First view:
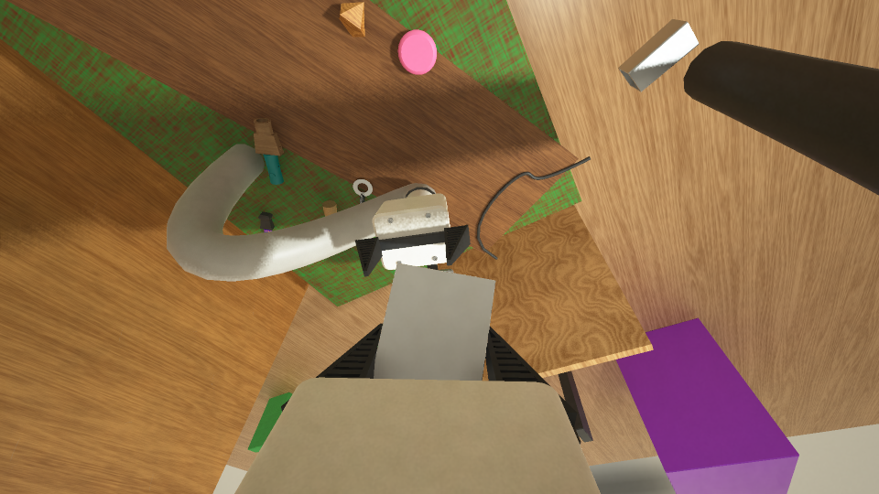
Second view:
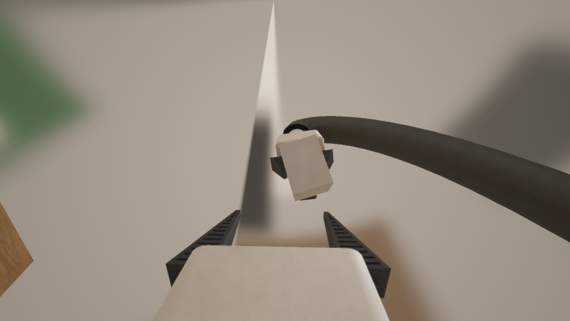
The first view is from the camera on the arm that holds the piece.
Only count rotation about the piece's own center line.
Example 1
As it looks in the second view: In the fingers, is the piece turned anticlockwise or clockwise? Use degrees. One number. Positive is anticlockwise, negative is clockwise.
9

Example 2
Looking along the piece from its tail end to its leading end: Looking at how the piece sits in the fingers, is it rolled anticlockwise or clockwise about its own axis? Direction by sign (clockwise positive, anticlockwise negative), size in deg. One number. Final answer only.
9

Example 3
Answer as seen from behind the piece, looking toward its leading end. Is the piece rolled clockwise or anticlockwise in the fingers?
Clockwise
